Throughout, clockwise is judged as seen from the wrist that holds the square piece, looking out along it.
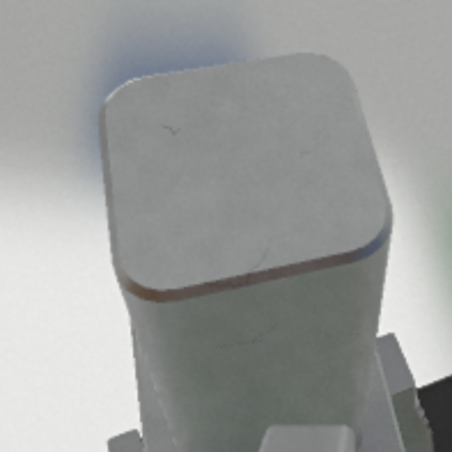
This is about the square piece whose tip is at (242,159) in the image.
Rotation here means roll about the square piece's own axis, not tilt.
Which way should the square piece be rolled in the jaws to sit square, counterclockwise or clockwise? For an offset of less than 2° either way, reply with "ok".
Clockwise
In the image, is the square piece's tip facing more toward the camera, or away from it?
Toward
